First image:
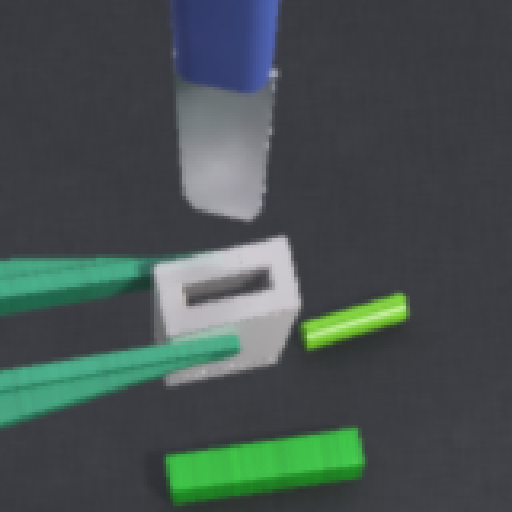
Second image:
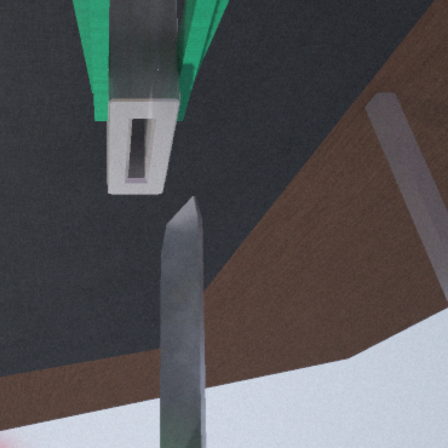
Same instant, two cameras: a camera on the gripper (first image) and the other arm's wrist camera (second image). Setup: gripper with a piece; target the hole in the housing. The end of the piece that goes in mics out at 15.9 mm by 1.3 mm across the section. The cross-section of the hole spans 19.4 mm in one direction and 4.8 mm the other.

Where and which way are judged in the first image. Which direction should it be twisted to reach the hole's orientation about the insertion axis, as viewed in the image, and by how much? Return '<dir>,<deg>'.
counterclockwise,25

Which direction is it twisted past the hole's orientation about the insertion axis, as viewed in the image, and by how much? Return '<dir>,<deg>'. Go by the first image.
clockwise,25

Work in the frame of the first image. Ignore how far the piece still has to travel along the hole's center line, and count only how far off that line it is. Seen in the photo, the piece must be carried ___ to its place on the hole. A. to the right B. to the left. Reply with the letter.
A

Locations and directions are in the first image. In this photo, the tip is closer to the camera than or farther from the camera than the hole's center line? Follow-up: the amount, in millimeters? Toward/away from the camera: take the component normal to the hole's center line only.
Farther, 9.5 mm

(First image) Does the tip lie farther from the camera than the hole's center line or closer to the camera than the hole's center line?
Farther

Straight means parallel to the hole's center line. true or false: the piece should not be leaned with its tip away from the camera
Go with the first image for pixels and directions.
true
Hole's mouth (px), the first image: (226, 285)
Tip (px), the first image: (222, 213)
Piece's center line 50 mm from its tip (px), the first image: (223, 114)
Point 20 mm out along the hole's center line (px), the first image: (233, 255)
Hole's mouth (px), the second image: (139, 153)
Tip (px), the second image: (180, 211)
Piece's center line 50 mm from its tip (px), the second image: (181, 400)
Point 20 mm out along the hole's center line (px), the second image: (140, 224)
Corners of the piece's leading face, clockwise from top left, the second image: (193, 195), (195, 196), (168, 225), (166, 224)
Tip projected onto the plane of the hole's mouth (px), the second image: (178, 154)
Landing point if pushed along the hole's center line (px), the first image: (218, 240)

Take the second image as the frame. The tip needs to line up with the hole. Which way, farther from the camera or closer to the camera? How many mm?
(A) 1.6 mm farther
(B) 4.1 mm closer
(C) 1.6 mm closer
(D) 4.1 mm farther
C

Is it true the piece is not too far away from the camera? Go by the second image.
No

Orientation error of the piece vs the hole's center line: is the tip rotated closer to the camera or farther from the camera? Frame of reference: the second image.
Farther

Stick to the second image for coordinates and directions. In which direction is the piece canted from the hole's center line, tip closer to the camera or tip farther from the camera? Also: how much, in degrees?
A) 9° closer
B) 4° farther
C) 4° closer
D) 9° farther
B
